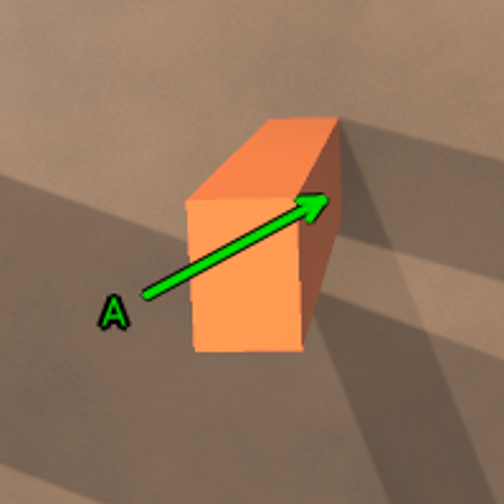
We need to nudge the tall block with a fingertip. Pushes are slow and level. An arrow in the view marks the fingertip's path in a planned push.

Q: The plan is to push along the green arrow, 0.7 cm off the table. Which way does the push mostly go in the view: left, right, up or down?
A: right

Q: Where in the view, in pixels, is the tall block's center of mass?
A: (282, 209)

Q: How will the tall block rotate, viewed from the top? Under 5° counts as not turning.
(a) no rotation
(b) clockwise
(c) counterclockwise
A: c
